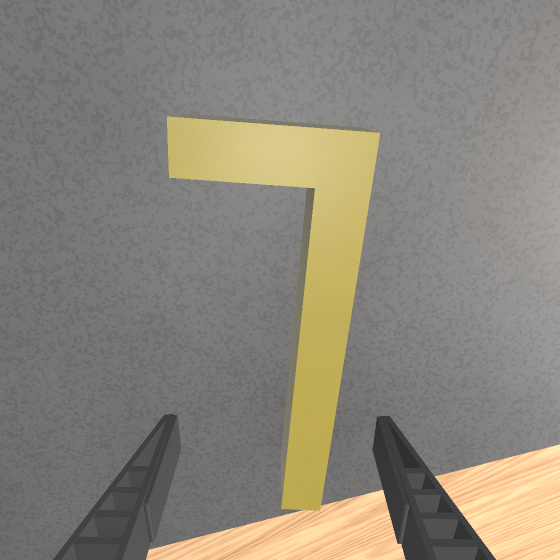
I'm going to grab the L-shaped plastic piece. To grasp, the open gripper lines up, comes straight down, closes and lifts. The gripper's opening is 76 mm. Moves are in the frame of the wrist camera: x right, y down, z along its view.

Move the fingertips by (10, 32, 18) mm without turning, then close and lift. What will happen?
It's held firmly, and lifts cleanly.
